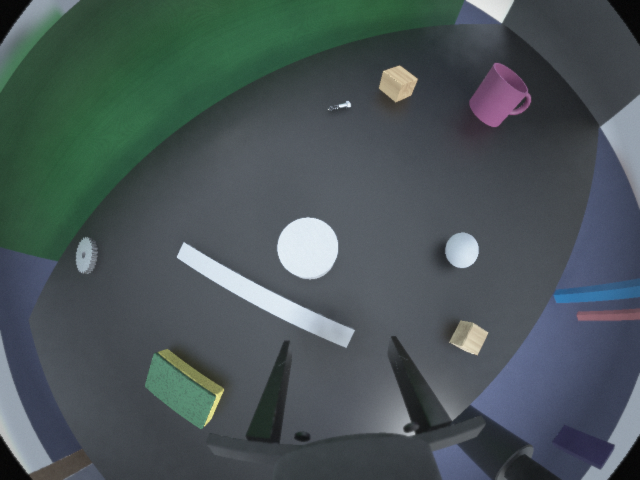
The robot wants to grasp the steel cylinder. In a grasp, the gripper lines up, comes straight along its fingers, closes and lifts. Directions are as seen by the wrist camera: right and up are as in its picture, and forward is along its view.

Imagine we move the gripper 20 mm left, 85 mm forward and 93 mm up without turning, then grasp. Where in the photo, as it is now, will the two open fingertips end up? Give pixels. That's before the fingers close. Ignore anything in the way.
(279, 209) and (343, 208)

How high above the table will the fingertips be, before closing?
46 mm

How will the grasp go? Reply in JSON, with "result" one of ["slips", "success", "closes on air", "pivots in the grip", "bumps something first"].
{"result": "closes on air"}

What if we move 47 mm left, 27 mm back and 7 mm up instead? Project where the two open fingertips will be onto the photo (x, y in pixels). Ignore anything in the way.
(199, 351) and (310, 360)

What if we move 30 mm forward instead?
(295, 331) and (377, 328)

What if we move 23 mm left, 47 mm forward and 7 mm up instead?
(268, 314) and (343, 313)

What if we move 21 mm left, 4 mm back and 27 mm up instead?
(253, 307) and (358, 307)

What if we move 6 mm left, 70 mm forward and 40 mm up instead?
(292, 270) and (361, 268)

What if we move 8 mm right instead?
(303, 349) and (400, 344)

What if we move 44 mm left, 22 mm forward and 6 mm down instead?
(235, 339) and (316, 342)

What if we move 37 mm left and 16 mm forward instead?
(240, 335) and (327, 337)
